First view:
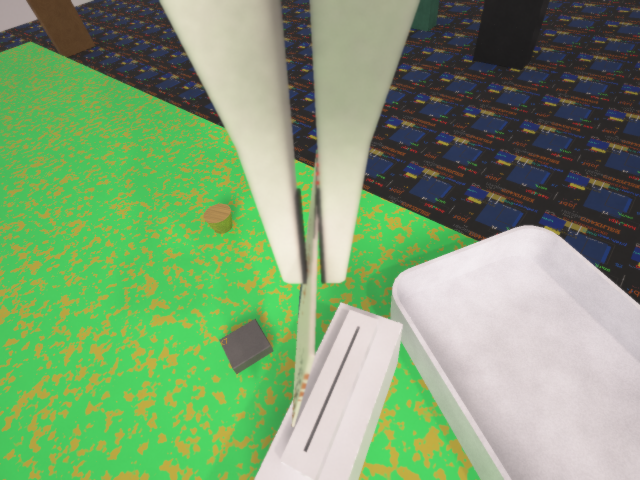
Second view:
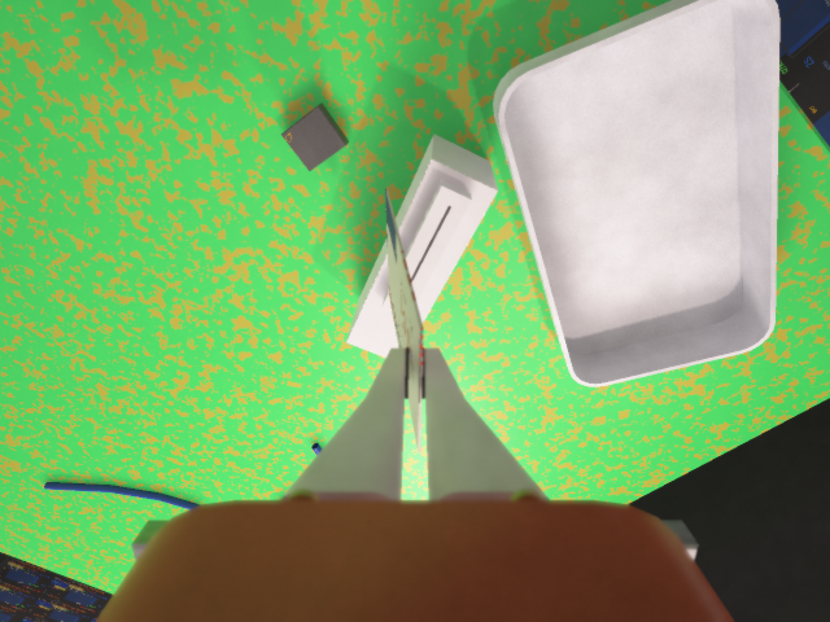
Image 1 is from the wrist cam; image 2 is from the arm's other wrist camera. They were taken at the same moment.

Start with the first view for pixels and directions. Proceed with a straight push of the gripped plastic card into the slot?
Not yet. Swing the gripped plastic card's rear end 10 deg to the left and 9 deg further from the camera, pivoting on its tip. Twist it 24 deg clockwise, as seen from its rear end. Move the gripped plastic card 11.5 mm to the right and 13.1 mm nearer to the camera. Then guide it straight in.
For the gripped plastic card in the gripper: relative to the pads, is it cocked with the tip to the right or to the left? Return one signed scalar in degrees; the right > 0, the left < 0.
-9
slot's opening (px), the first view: (334, 382)
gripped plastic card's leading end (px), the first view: (296, 354)
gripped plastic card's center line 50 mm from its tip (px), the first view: (304, 302)
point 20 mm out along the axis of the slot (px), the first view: (330, 363)
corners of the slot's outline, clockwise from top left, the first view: (356, 327), (359, 328), (307, 449), (304, 447)
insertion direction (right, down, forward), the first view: [0.11, 0.66, 0.75]
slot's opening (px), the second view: (423, 257)
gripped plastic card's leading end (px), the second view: (388, 246)
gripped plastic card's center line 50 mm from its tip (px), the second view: (403, 320)
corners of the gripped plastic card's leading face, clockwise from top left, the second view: (385, 191), (387, 191), (390, 294), (389, 294)
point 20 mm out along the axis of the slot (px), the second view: (421, 278)
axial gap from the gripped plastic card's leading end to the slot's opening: 8.3 mm
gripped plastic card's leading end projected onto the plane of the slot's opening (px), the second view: (390, 239)
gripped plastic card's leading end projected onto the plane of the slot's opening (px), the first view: (299, 362)
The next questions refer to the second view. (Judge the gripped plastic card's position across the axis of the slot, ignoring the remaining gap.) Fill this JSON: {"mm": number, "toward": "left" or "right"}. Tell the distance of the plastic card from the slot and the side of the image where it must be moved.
{"mm": 16.2, "toward": "right"}
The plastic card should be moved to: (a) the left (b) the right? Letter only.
b
